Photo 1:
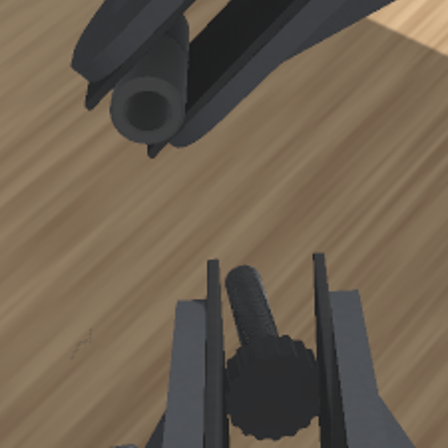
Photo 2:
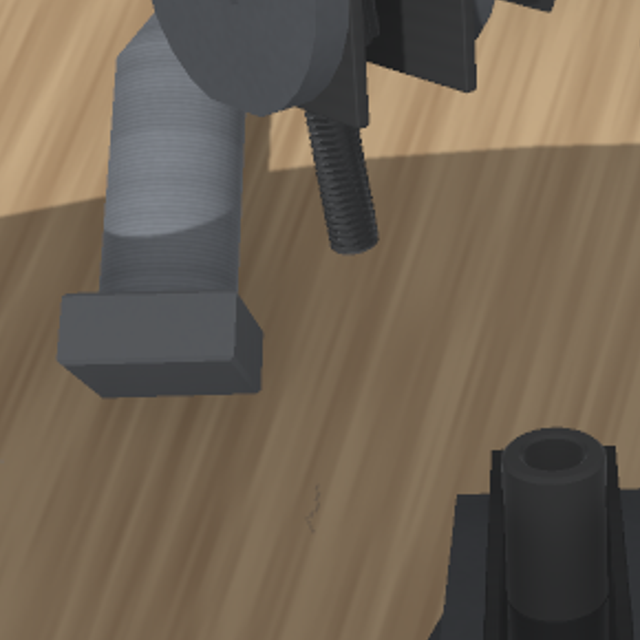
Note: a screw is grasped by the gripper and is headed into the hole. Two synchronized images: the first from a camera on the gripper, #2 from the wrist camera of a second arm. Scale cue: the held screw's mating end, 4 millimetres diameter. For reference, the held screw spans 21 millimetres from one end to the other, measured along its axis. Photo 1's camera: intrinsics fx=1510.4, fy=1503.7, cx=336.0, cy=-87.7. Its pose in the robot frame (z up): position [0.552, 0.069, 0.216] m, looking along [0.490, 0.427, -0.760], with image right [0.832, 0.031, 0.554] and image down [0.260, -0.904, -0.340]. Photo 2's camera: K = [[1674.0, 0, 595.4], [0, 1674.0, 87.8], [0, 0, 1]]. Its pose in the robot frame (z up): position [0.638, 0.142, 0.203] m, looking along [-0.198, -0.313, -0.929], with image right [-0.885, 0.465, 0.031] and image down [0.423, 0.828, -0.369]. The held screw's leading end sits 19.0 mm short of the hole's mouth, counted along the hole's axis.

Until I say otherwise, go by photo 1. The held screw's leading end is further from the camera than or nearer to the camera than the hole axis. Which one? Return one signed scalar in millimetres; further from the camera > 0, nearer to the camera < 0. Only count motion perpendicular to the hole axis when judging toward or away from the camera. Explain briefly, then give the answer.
Photo 1: leading end at (242, 280), hole at (147, 112)
Photo 2: leading end at (355, 243), hole at (553, 451)
Let g be the gap along the axis, d the offset away from photo 1's camera, and s the offset to the right in photo 1
s ≈ 11.3 mm
In photo 1 it looks 16.8 mm out along the axis: 0.44 g + 0.89 d - 0.06 s = 16.8
In photo 2 it looks 16.7 mm out along the axis: 0.86 g + 0.4 d - 0.33 s = 16.7
Solving: g = 19.0 mm, d = 10.3 mm
Answer: 10.3
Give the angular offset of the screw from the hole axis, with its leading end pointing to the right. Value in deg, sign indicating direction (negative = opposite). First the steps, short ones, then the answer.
Leading end at (242, 280)
20 mm back along its center line: (274, 391)
If it were straight, that would be at (244, 396)
The difference has a component of 29.0 px to the right
At about 10.57 px/mm, that's 29.0 / 10.57 = 2.7 mm
Its back end leans asin(2.7 / 20) = 8° that way, so its leading end points to the left
Answer: -8
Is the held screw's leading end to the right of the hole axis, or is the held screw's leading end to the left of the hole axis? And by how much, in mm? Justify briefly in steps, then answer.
Leading end at (242, 280), hole at (147, 112)
Gap along the axis ≈ 19.0 mm
Pushed straight in, it lands at (240, 192)
Its miss has a component of 96.9 px to the right
Scale that way ≈ 8.55 px/mm
Offset = 96.9 / 8.55 = 11.3 mm
Answer: right, 11.3 mm
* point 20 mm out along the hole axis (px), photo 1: (137, 197)
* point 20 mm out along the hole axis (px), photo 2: (547, 229)
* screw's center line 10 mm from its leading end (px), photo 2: (333, 130)
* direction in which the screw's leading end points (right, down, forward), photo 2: [0.10, 0.90, 0.42]
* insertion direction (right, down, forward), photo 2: [0.02, 0.95, 0.32]
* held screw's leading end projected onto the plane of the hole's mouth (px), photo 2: (369, 453)
